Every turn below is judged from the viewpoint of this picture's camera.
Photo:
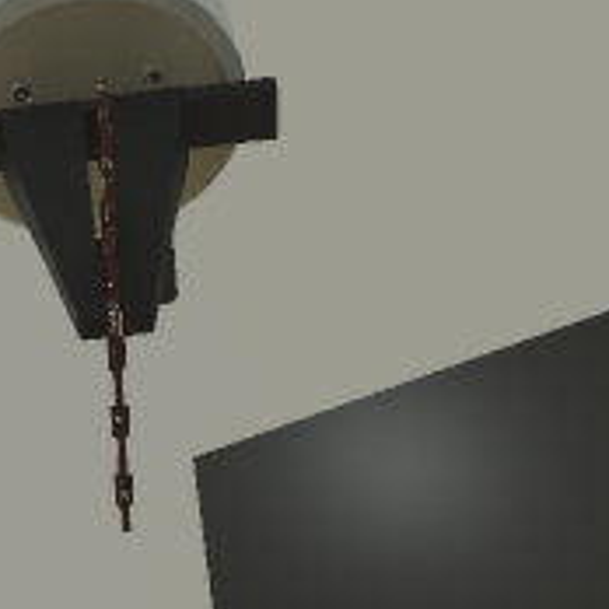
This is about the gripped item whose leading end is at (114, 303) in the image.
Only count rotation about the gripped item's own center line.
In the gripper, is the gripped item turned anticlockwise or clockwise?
clockwise
